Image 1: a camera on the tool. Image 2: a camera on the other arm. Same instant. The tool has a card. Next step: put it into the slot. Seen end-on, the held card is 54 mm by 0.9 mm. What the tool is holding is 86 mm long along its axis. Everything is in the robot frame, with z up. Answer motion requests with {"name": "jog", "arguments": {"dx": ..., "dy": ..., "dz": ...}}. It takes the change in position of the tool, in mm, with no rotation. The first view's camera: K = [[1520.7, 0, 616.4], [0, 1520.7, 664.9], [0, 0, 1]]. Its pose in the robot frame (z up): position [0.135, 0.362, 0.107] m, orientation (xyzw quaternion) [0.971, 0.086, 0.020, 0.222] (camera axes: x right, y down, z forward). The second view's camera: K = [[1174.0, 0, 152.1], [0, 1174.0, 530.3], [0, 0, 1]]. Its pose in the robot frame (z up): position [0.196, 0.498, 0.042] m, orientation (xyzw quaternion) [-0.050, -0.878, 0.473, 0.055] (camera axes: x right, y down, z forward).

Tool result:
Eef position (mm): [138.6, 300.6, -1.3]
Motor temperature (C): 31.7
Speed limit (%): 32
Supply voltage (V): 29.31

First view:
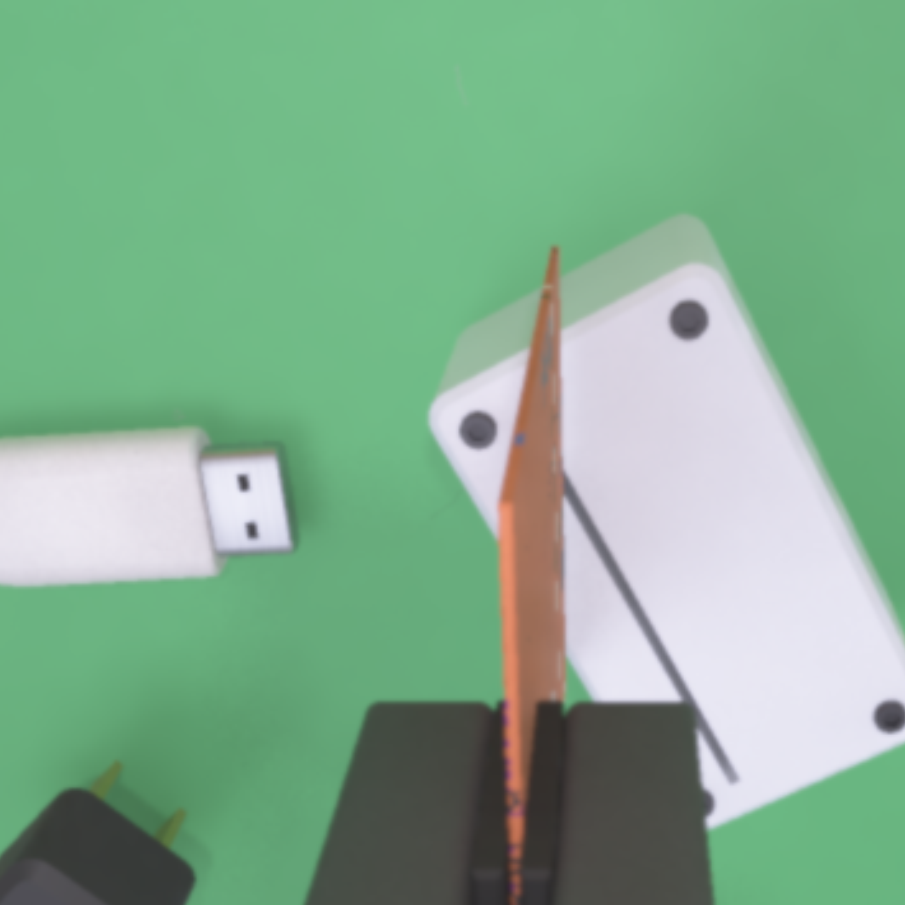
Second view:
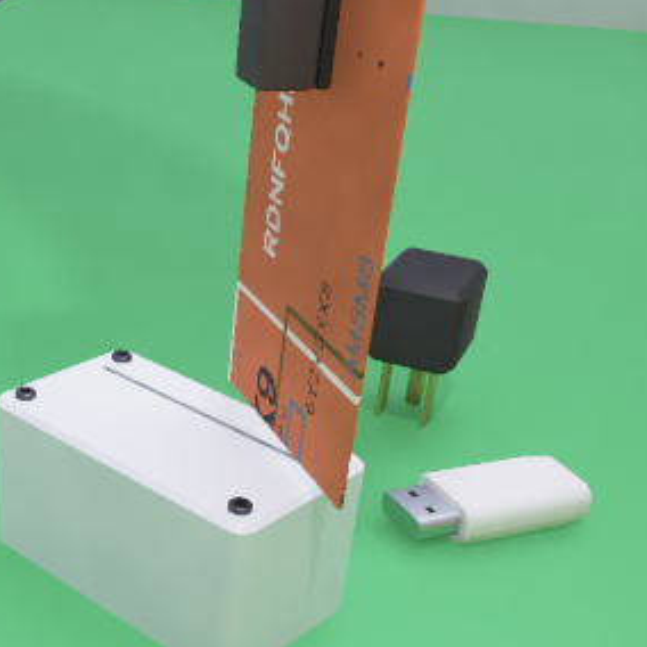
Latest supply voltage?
29.31 V

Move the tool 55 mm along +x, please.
{"name": "jog", "arguments": {"dx": 55.0, "dy": 0.0, "dz": 0.0}}

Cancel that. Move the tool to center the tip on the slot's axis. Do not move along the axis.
{"name": "jog", "arguments": {"dx": 13.5, "dy": -18.2, "dz": 0.0}}
